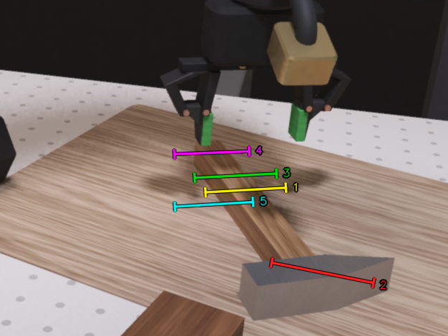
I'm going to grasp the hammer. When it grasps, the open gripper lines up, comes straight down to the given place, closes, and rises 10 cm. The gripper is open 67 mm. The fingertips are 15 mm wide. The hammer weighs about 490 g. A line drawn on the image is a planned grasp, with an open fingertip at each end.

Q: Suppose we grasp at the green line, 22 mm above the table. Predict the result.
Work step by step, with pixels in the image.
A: Open fingertips: [194, 177] and [276, 173]
Way in: clear.
Between the pads: nothing. They close 2 mm short of it.
Answer: The fingers miss it, and close on air.
